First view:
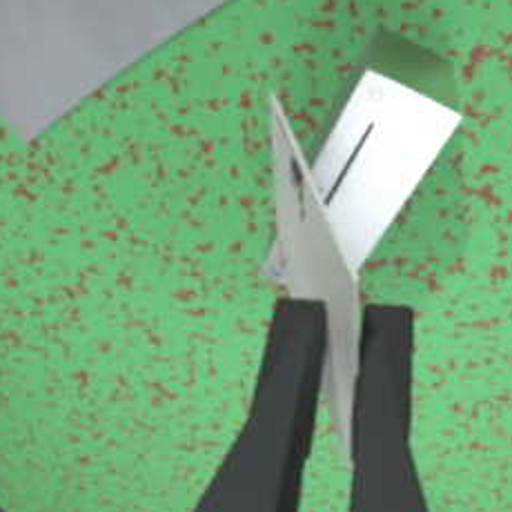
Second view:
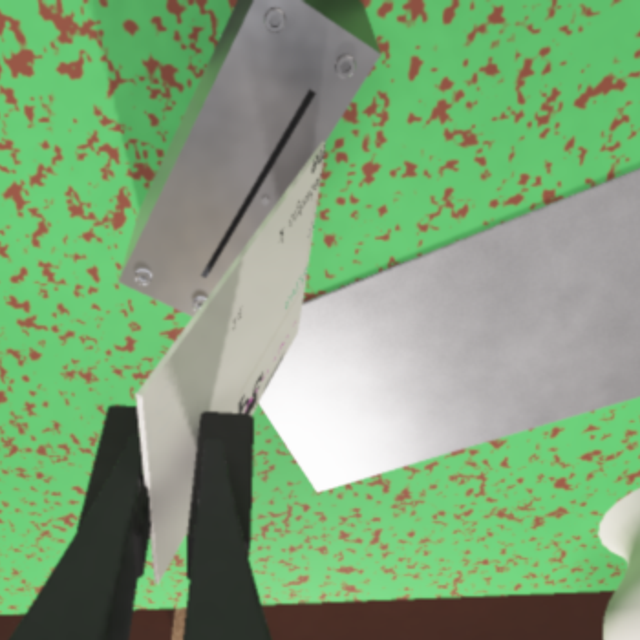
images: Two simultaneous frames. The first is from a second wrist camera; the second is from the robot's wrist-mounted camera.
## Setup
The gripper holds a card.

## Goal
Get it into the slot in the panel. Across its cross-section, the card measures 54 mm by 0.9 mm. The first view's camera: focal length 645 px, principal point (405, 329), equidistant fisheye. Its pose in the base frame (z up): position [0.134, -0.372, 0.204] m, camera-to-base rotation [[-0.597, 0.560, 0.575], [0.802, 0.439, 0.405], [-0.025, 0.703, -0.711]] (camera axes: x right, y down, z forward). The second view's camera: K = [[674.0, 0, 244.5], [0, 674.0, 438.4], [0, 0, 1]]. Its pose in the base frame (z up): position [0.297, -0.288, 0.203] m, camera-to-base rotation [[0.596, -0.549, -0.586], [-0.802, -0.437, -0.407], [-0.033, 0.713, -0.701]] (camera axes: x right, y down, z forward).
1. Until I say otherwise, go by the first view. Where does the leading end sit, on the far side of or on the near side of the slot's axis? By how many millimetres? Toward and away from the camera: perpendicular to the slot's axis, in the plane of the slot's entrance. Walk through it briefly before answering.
The first view: leading end at (275, 181), slot at (331, 194)
The second view: leading end at (308, 248), slot at (252, 193)
Let g be the gap along the axis, d the offset away from the first view's camera, and s the offset to the right in the first view
s ≈ -16.8 mm
In the first view it looks -0.5 mm out along the axis: 0.55 g + 0.83 d + 0.07 s = -0.5
In the second view it looks 12.0 mm out along the axis: 0.43 g - 0.87 d - 0.25 s = 12.0
Solving: g = 8.5 mm, d = -4.8 mm
So: near side, 4.8 mm

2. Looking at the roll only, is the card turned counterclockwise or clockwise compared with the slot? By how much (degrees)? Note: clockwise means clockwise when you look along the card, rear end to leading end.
counterclockwise, 25°

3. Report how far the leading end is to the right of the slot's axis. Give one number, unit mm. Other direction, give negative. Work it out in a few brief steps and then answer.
Leading end at (275, 181), slot at (331, 194)
Gap along the axis ≈ 8.4 mm
Pushed straight in, it lands at (280, 166)
Its miss has a component of 56.5 px left
Scale that way ≈ 3.36 px/mm
Offset = 56.5 / 3.36 = 16.8 mm
So: -16.8

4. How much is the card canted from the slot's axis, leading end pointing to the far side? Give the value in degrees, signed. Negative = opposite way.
9

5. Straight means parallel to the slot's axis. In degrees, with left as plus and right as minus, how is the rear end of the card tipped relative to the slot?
-18°

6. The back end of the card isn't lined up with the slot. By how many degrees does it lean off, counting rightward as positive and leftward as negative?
+18°
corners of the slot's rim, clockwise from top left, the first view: (369, 122), (375, 125), (299, 256), (294, 254)
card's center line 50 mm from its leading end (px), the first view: (312, 283)
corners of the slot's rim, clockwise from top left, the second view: (308, 91), (314, 95), (207, 276), (201, 274)
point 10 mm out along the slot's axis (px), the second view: (251, 213)
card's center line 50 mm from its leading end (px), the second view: (230, 374)
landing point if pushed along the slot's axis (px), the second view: (307, 231)

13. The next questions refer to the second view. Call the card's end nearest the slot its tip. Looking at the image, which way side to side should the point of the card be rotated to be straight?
Left
